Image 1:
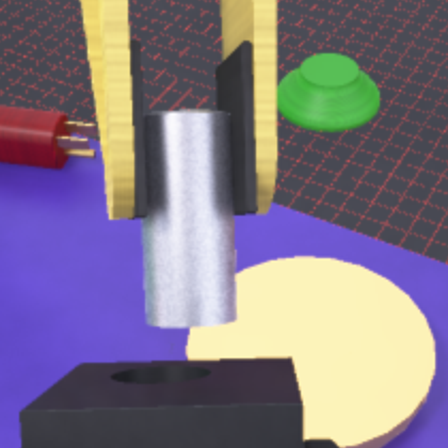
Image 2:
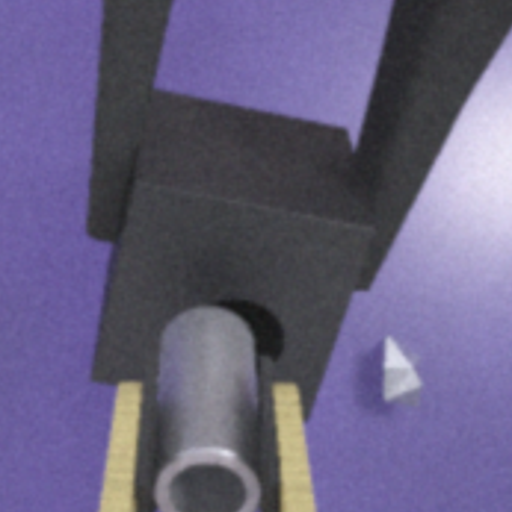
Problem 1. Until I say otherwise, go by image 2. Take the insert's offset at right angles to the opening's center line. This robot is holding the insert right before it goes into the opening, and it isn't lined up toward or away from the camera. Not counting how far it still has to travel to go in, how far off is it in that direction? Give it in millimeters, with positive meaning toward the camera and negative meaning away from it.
+6 mm
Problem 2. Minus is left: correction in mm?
4 mm
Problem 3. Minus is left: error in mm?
-4 mm
